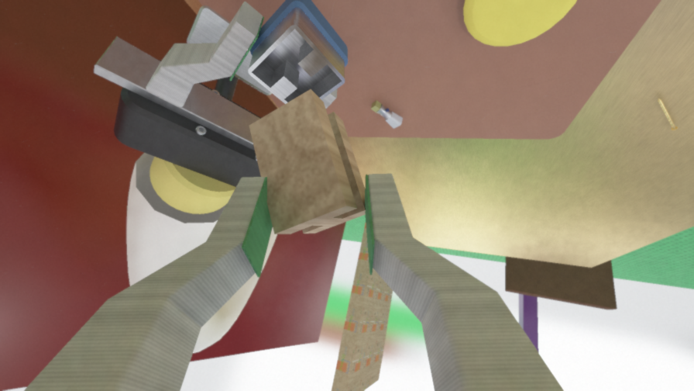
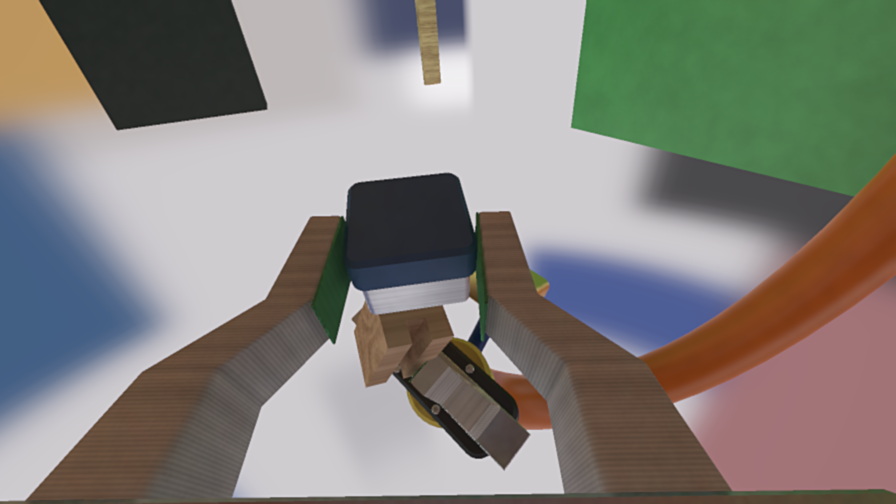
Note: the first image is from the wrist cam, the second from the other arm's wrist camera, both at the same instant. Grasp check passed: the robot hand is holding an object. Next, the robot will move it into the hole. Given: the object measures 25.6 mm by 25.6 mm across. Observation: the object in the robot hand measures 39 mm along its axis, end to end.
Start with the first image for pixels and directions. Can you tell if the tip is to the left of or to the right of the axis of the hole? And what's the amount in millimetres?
2.9 mm right
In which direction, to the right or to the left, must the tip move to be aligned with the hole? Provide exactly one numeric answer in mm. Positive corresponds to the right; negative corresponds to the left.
-2.9
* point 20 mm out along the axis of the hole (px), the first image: [293, 110]
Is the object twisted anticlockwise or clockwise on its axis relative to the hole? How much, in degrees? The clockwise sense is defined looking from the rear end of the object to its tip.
12° clockwise
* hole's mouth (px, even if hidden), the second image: [415, 268]
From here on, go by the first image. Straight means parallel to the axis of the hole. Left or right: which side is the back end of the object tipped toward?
Right
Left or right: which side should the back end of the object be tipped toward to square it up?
Left
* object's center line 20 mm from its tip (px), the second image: [398, 333]
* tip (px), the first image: [299, 123]
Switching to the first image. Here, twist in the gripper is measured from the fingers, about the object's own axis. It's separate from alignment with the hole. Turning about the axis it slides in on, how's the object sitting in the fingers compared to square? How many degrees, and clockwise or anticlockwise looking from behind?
22 degrees anticlockwise
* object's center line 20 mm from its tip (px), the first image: [313, 171]
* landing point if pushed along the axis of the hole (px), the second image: [404, 270]
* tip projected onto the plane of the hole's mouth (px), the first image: [303, 82]
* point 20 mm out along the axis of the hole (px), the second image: [421, 303]
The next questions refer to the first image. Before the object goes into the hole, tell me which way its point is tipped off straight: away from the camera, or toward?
Toward
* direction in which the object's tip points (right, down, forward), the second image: [0.36, -0.60, -0.71]
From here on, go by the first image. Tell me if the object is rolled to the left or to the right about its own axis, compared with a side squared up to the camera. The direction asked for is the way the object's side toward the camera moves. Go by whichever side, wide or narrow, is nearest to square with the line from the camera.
left
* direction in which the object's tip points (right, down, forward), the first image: [-0.29, -0.93, 0.22]
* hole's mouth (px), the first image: [297, 76]
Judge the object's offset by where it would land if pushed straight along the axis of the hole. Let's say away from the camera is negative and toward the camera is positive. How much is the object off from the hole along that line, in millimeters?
-2.1 mm
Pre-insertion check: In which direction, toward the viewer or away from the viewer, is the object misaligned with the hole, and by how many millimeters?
Away from the viewer, 2.1 mm
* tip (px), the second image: [412, 309]
